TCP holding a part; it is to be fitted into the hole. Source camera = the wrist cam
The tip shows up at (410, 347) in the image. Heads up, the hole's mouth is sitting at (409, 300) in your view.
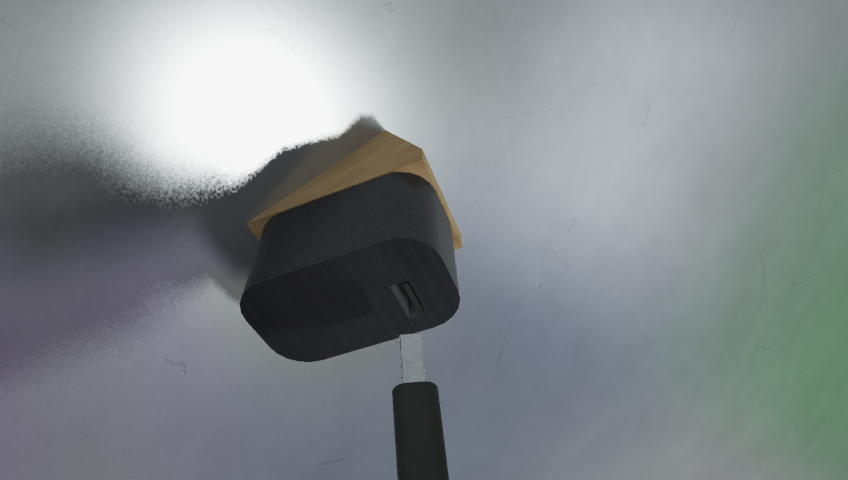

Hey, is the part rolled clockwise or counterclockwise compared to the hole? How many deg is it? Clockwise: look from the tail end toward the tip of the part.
21° clockwise

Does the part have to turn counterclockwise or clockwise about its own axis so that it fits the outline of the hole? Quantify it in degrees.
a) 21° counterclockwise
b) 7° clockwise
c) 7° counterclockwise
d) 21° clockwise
a

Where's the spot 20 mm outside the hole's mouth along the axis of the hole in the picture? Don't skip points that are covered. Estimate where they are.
(410, 366)

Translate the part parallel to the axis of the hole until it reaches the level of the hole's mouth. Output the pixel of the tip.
(409, 300)

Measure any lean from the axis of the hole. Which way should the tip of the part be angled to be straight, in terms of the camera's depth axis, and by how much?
Away from the camera, 10°

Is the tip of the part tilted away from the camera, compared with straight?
No

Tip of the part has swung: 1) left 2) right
1

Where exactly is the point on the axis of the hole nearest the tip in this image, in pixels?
(409, 347)

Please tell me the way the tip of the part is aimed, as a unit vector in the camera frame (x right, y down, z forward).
[-0.10, -0.75, 0.65]

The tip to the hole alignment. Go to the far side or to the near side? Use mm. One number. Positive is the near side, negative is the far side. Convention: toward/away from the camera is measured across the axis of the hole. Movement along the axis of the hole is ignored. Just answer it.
0

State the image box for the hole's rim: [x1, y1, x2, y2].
[389, 280, 427, 318]
